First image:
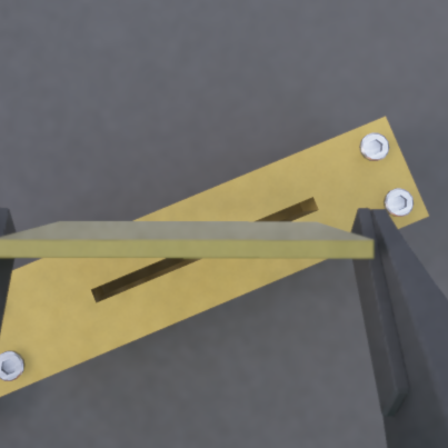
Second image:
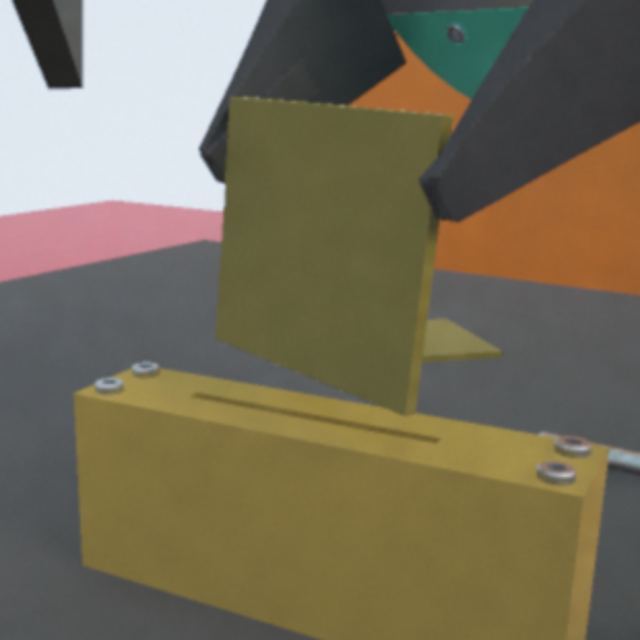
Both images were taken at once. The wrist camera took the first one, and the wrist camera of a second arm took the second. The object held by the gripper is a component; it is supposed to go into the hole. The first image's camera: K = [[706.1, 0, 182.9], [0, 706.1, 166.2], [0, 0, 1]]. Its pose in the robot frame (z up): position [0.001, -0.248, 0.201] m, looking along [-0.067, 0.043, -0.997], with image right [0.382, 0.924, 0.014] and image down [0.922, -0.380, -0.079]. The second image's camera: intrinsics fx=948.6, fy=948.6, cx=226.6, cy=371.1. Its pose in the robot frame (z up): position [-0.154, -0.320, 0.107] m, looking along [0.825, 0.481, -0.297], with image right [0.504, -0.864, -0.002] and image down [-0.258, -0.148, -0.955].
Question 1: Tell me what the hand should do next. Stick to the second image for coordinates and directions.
Tilt the component's rear end 4° to the left, pivoting on its leading end. Roll it 22° anticlockwise, as seen from its rear end. Shift the component 0.8 mm to the right and 6.6 mm away from the viewer. Then push it straight in.
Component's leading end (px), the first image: [187, 227]
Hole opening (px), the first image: [205, 249]
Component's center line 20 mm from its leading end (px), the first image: [185, 234]
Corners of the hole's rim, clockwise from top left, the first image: [90, 289], [313, 196], [319, 210], [96, 303]
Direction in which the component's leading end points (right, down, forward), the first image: [0.02, 0.03, 1.00]
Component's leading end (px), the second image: [304, 373]
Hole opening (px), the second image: [307, 416]
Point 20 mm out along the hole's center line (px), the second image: [310, 319]
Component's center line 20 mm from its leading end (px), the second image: [313, 269]
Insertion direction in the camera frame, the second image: [0.00, 0.95, 0.30]
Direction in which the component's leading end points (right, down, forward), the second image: [-0.06, 0.95, 0.29]
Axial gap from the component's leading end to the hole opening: 11.1 mm
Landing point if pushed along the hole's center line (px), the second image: [303, 427]
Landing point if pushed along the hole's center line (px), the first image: [186, 227]
